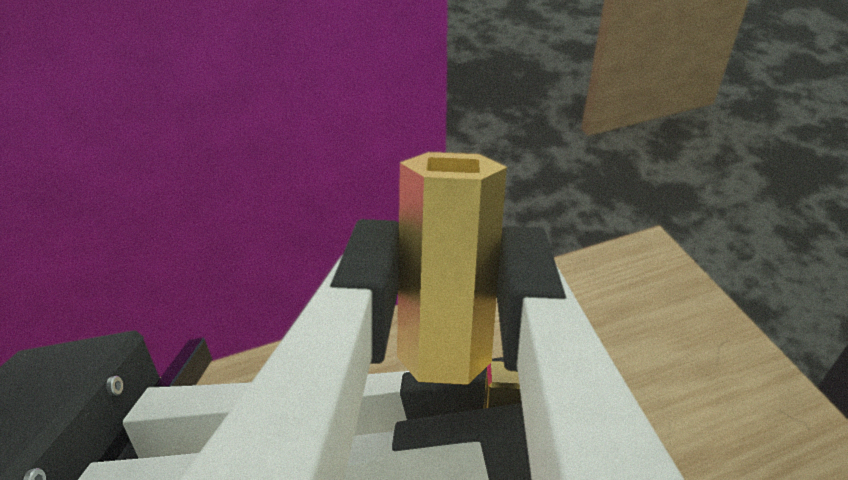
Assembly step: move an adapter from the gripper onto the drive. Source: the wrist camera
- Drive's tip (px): (510, 372)
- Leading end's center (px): (444, 360)
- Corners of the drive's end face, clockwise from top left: (490, 361), (527, 362), (531, 384), (492, 382)
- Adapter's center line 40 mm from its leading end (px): (452, 179)
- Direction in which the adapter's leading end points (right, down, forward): [-0.03, 0.93, 0.37]
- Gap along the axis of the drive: 2 mm
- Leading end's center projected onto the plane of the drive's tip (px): (443, 367)
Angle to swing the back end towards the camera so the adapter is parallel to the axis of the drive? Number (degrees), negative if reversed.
0
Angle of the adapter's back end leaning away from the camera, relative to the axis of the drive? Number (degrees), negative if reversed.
0
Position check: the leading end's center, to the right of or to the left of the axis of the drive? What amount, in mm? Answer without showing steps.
Left, 14 mm
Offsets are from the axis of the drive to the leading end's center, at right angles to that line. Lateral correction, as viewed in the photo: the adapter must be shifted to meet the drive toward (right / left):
Right
